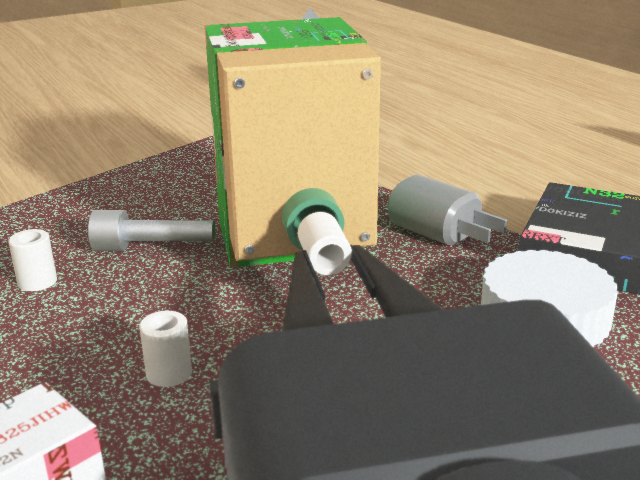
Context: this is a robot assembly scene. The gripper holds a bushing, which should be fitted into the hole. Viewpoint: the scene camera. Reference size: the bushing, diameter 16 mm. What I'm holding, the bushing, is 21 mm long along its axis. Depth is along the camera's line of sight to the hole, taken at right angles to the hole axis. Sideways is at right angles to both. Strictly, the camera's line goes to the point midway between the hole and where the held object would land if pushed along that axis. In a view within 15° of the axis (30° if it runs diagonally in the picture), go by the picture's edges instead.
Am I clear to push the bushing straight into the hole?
Yes. It's lined up and straight, so push it straight in.
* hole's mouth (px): [315, 225]
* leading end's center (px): [318, 231]
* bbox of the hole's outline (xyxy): [294, 205, 337, 245]
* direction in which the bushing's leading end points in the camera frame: [-0.21, -0.44, 0.87]
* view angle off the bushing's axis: 29°
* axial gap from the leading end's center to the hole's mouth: 5.1 mm
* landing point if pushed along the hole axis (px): [315, 225]
